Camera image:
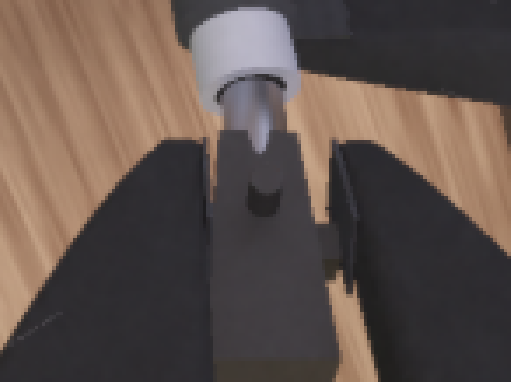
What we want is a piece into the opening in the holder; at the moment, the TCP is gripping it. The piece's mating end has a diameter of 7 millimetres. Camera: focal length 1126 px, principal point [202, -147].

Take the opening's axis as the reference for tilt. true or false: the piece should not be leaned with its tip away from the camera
true
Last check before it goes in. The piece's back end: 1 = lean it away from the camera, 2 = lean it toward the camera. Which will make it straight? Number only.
1
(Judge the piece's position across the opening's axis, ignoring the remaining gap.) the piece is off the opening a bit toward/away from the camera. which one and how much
toward, 1.5 mm
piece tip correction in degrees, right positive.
-7.2
